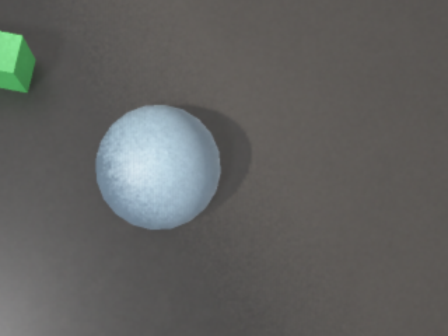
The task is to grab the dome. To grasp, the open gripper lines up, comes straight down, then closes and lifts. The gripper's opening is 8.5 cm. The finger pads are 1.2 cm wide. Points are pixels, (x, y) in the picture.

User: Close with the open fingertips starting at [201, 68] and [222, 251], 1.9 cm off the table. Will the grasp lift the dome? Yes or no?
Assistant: No
